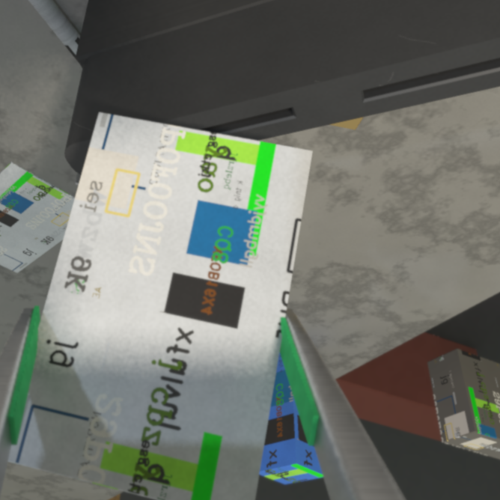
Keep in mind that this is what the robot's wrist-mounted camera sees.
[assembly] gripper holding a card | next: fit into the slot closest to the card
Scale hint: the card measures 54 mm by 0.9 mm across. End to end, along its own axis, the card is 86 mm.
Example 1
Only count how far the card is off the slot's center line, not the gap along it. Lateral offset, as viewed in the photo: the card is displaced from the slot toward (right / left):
Right

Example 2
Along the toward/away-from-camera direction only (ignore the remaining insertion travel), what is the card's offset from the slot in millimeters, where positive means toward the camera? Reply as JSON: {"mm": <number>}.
{"mm": 14}

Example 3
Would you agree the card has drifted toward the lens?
Yes

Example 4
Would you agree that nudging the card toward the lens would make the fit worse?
Yes

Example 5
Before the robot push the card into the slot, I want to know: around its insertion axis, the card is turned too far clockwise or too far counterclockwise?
Too far clockwise

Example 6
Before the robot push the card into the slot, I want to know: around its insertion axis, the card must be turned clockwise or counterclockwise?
Counterclockwise

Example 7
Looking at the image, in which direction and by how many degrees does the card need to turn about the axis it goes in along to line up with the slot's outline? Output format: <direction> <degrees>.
counterclockwise 23

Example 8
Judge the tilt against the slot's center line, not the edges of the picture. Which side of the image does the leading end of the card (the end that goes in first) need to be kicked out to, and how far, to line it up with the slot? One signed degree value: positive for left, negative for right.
9°

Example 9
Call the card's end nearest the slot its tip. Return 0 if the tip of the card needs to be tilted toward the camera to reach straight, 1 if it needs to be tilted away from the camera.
1

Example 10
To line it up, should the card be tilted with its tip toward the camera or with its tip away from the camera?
Tilt it 18° with its tip away from the camera.
